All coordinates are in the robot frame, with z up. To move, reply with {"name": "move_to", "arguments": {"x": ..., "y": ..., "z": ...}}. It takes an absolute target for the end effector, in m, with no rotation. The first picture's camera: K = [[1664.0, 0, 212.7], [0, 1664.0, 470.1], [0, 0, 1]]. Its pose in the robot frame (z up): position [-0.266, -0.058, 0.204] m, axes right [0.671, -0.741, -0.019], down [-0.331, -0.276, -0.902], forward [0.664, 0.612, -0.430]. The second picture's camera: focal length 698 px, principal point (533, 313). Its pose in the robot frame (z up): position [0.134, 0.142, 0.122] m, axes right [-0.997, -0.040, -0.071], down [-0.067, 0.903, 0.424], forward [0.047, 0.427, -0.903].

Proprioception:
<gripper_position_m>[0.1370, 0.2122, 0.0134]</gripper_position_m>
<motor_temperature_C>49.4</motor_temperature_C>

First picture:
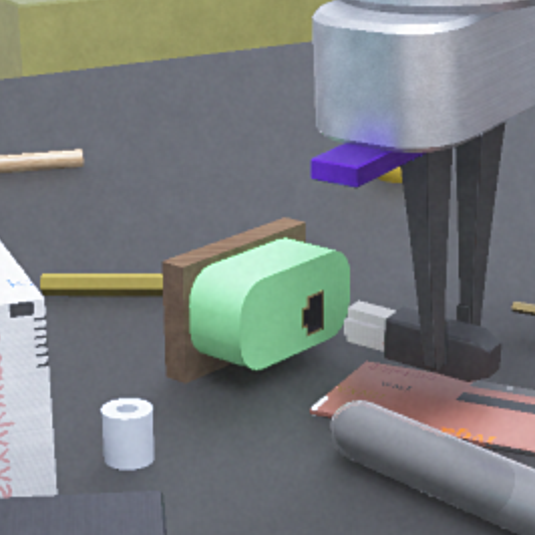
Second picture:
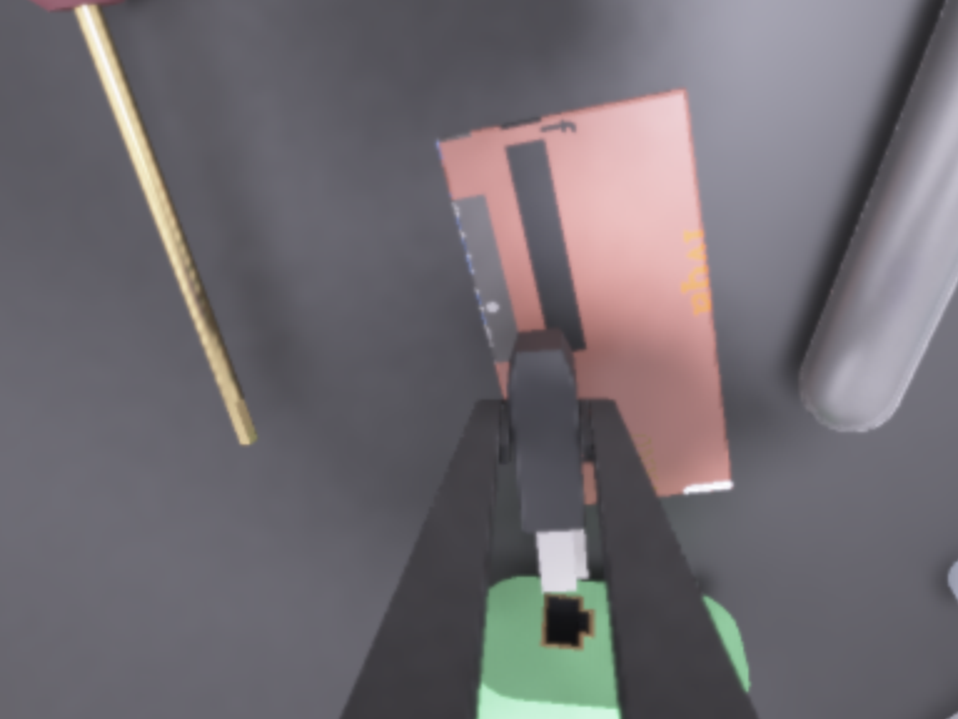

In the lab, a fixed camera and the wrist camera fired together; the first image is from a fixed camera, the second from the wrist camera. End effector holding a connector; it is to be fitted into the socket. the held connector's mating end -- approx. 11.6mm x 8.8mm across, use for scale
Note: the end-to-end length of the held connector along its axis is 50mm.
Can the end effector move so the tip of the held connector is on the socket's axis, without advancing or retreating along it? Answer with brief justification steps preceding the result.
Now at [0.1370, 0.2122, 0.0134]
Move by [-0.0016, 0.0000, -0.0002]
x: 0.1370 - 0.0016 = 0.1354
y: 0.2122 + 0.0000 = 0.2122
z: 0.0134 - 0.0002 = 0.0132
Answer: {"name": "move_to", "arguments": {"x": 0.1354, "y": 0.2122, "z": 0.0132}}
